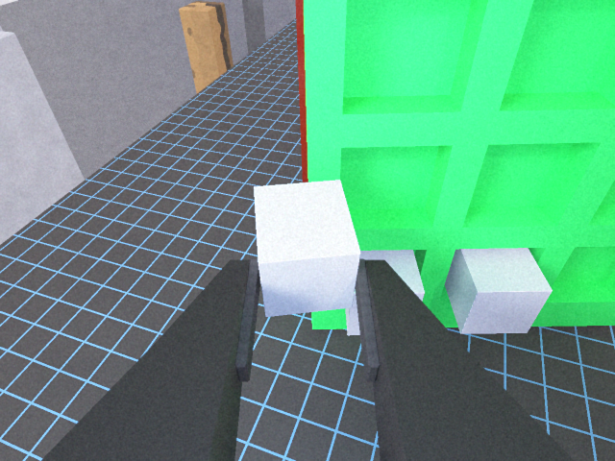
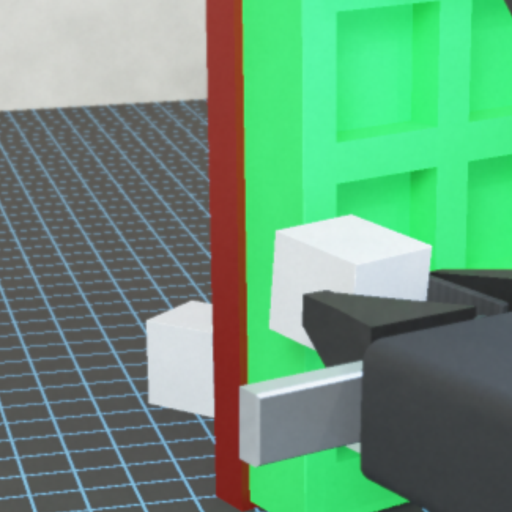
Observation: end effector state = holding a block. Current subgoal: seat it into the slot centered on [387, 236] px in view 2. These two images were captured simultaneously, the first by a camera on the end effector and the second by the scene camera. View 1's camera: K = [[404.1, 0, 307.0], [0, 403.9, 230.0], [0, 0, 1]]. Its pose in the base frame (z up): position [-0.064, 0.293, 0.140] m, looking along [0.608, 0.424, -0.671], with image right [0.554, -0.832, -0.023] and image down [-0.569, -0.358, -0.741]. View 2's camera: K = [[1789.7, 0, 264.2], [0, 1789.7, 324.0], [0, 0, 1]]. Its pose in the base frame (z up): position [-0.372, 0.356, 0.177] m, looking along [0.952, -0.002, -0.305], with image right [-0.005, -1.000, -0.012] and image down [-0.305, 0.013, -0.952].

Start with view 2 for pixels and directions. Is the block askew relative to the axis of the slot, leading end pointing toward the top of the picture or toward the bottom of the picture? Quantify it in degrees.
1.9° up
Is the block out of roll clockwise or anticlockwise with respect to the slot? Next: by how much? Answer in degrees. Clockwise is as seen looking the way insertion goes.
1.3° clockwise
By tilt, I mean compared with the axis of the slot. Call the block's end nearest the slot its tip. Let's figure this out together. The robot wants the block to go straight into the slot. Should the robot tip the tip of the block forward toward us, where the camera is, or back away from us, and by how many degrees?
Back away from us, 8.8 degrees.
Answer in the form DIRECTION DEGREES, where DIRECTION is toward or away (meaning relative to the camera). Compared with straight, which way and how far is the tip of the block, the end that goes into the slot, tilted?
toward 8.8
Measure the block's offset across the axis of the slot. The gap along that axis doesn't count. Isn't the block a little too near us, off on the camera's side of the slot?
Yes
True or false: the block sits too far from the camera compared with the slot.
False
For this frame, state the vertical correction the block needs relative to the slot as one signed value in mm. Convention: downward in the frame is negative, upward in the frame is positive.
+13 mm
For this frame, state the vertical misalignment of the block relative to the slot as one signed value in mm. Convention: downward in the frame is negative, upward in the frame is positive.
-13 mm
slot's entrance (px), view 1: (390, 191)
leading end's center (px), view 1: (297, 213)
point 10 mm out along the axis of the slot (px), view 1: (396, 213)
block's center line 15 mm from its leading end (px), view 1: (304, 255)
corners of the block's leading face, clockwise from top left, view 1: (253, 186), (340, 179), (335, 236), (260, 243)
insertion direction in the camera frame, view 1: [0.00, -0.67, 0.74]
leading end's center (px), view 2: (310, 270)
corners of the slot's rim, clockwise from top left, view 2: (336, 183), (437, 166), (434, 286), (336, 307)
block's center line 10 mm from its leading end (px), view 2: (341, 284)
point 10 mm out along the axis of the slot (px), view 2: (414, 245)
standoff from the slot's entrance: 7 mm
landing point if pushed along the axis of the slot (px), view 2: (293, 264)
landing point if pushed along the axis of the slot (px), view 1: (298, 199)
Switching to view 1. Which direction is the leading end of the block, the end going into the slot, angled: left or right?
left
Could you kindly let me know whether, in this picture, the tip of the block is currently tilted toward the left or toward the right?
The tip is tilted toward the left.
